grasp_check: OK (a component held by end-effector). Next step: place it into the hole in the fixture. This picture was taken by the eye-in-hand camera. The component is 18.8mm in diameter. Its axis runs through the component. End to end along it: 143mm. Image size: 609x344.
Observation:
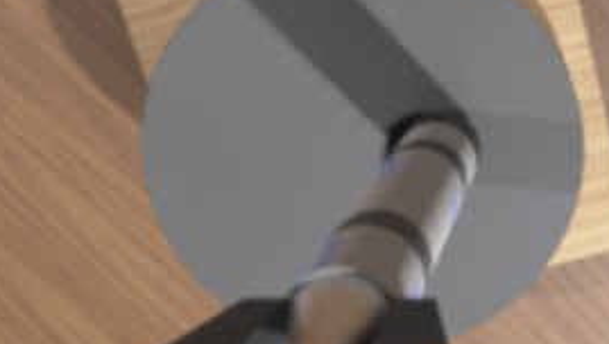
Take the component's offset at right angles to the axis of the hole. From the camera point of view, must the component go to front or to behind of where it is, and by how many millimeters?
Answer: To behind, 3.8 mm
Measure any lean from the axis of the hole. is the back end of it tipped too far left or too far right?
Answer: left
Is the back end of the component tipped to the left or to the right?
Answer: left
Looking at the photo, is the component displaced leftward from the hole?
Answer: No
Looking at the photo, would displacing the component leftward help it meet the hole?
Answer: Yes
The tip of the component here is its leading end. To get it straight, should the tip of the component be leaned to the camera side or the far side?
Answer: Lean it 3° to the camera side.
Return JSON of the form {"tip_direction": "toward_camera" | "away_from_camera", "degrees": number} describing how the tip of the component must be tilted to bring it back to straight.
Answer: {"tip_direction": "toward_camera", "degrees": 3}
